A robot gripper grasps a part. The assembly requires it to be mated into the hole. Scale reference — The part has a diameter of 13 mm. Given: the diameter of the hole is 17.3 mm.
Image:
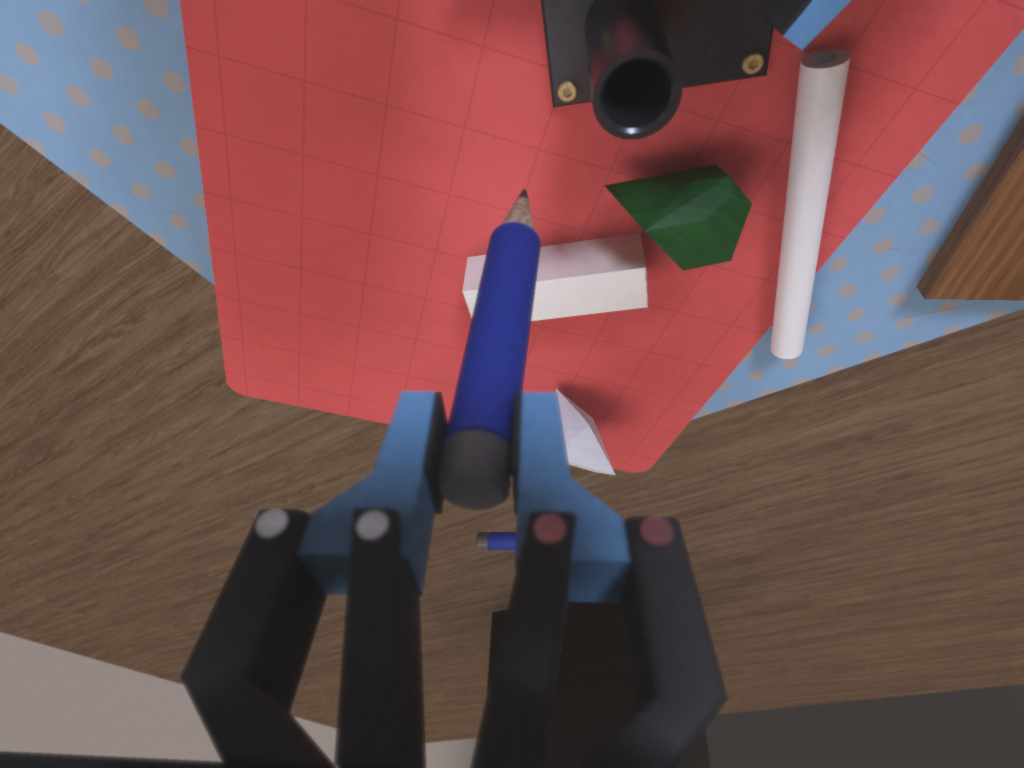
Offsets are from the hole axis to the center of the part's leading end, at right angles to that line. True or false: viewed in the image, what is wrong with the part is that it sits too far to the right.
False
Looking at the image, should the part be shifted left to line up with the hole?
No
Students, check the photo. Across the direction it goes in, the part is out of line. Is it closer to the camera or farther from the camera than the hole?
Farther
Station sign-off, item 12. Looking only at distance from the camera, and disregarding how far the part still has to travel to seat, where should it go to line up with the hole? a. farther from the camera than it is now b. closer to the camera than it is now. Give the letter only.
b
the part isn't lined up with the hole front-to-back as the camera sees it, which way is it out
back, away from the camera
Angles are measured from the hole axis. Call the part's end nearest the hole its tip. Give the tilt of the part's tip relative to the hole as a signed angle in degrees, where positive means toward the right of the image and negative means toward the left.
+4°
